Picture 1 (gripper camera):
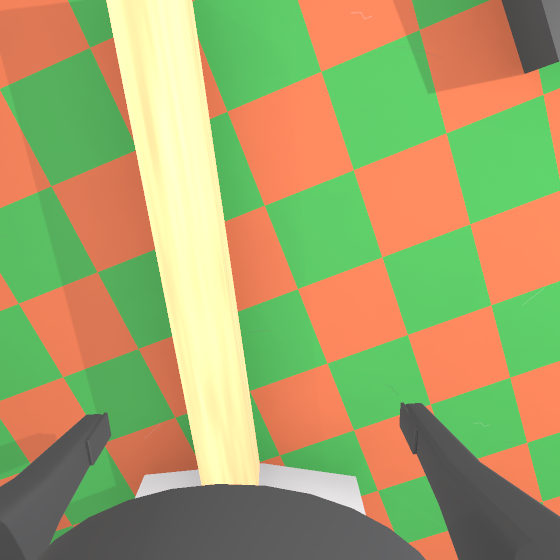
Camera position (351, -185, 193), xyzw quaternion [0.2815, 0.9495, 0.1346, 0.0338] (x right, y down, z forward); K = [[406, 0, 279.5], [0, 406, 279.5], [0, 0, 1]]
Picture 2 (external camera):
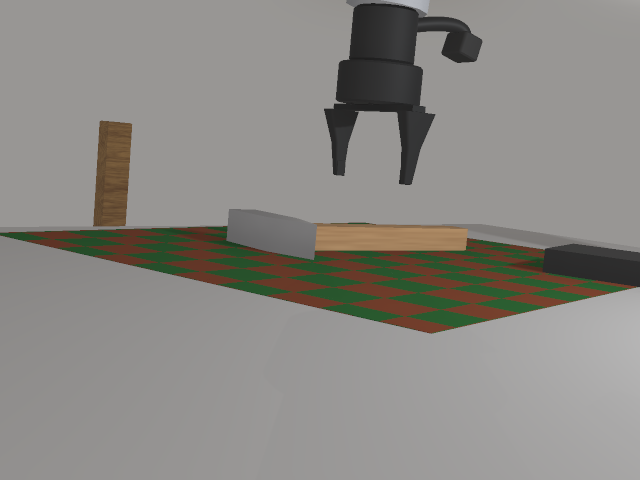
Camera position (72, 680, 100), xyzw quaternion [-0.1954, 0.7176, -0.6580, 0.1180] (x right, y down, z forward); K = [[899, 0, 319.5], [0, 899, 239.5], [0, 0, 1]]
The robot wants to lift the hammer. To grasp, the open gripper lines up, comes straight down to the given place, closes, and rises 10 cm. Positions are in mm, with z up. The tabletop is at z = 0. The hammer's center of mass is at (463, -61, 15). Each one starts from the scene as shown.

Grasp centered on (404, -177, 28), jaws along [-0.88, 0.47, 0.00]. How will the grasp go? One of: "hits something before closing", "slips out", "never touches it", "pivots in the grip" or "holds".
never touches it

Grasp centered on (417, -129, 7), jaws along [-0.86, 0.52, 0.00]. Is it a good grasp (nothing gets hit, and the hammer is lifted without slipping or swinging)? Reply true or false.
false
